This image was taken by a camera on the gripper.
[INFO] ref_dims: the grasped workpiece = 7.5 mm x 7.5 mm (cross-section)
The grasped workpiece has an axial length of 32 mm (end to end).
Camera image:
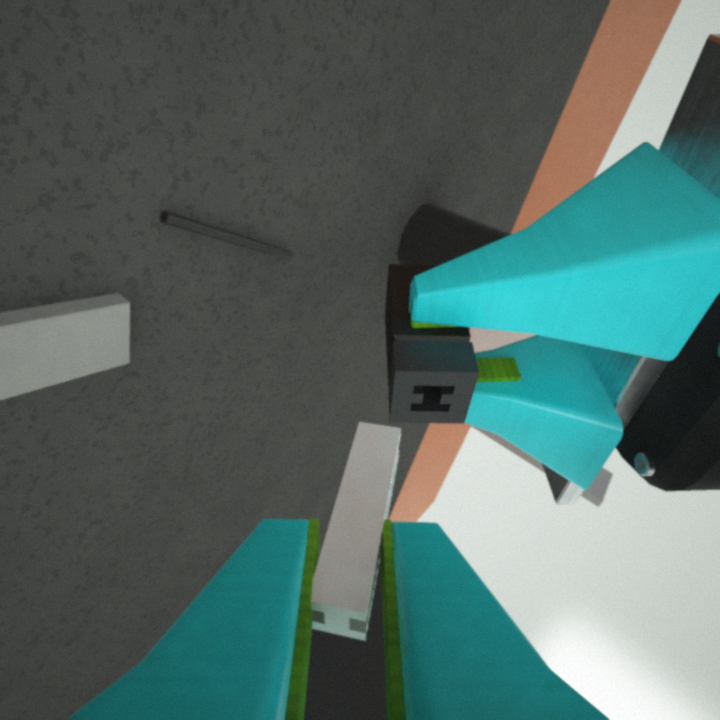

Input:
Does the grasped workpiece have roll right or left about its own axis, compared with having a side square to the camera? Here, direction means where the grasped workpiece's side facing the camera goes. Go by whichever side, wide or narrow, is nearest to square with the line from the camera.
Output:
Left

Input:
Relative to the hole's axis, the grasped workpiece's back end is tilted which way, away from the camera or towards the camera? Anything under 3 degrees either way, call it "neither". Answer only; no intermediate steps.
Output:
Towards

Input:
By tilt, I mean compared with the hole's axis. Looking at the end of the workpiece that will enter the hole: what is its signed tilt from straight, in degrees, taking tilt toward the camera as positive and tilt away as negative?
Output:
-10°

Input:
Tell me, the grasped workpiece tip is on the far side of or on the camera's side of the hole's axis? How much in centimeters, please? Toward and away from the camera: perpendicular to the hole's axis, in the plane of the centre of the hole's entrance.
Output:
Camera's side, 0.15 cm

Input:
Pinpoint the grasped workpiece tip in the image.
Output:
(379, 439)

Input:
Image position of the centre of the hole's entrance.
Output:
(431, 399)

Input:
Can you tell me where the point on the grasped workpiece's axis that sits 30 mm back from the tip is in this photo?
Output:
(340, 606)

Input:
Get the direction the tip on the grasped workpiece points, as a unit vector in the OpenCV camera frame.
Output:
[0.20, -0.58, 0.79]

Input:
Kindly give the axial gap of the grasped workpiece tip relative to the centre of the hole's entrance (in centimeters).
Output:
0.99 cm

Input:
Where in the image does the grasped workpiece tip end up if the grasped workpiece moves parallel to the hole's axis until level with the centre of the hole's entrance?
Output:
(378, 397)

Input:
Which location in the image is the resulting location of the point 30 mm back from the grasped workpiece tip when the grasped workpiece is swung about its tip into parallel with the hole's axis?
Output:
(383, 624)

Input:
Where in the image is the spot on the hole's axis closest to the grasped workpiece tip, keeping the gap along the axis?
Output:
(437, 440)
